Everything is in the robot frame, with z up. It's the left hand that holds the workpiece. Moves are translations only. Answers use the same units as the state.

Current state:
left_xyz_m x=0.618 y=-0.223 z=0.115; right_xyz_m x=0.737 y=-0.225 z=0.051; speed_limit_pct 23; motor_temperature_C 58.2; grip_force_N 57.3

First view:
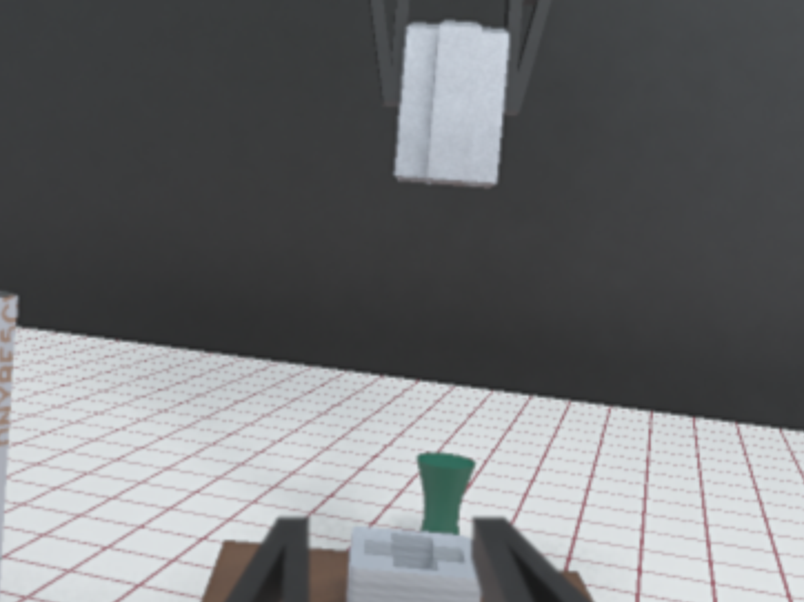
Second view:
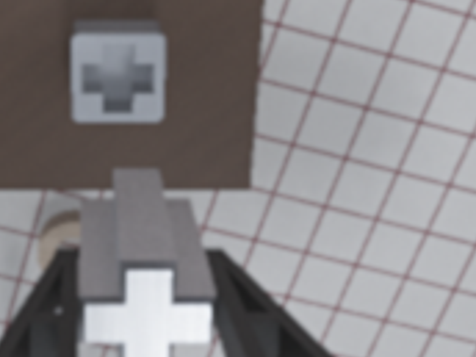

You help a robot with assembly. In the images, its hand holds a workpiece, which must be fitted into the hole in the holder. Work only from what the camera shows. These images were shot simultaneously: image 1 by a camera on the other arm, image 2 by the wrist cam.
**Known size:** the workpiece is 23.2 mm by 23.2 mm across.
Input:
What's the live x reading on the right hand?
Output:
0.737 m

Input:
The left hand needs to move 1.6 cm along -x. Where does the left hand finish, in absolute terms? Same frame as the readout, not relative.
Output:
x=0.602 y=-0.223 z=0.115
